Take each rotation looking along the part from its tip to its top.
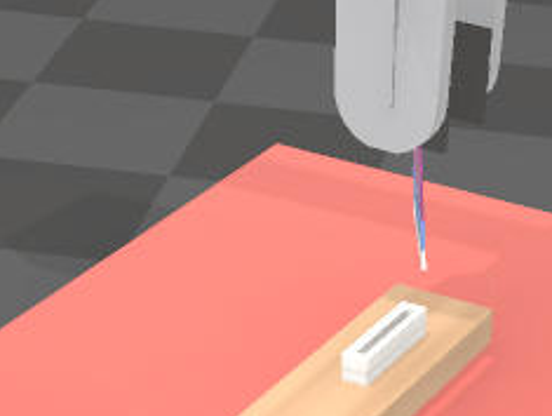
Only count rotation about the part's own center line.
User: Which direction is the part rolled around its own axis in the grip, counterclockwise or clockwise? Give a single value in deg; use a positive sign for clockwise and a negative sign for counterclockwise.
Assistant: 31
